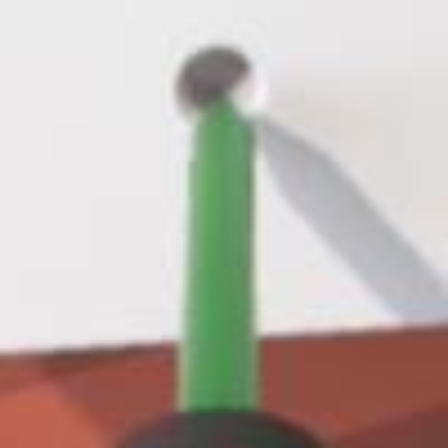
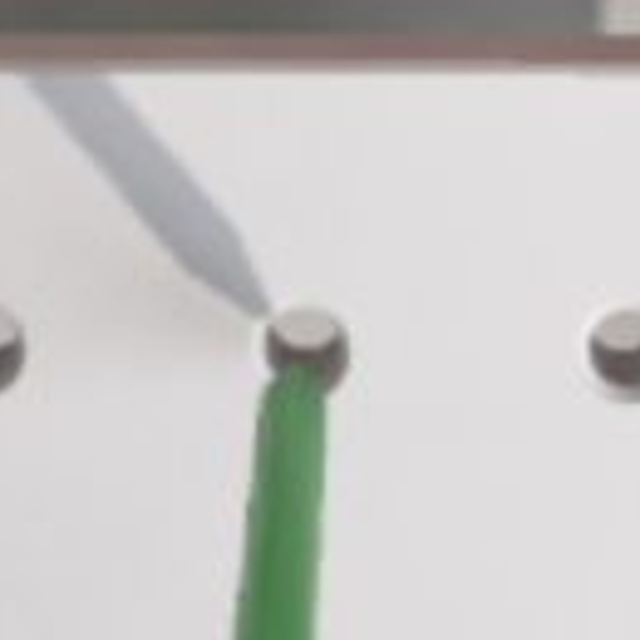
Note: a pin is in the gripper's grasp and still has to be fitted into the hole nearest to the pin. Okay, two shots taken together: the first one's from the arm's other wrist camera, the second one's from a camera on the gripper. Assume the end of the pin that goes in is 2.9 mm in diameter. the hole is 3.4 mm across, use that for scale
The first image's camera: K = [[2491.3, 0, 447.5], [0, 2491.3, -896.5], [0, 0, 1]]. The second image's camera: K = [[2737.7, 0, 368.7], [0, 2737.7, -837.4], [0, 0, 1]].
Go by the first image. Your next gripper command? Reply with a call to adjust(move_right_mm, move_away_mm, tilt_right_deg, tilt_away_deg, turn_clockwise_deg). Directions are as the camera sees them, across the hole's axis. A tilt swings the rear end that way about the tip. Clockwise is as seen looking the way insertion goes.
adjust(-0.1, 0.0, 2, 0, 0)
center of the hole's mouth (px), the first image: (221, 88)
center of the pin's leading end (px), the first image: (223, 99)
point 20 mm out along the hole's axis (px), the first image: (232, 299)
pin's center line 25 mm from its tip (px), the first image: (217, 387)
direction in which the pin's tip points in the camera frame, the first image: [-0.08, -0.02, 1.00]
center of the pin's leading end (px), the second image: (296, 364)
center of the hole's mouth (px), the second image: (300, 351)
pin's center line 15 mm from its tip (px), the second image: (283, 528)
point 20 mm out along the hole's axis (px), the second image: (265, 576)
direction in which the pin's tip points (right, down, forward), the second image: [0.01, 0.03, 1.00]
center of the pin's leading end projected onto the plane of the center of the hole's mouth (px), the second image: (298, 351)
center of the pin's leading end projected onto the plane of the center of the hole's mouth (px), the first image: (222, 87)
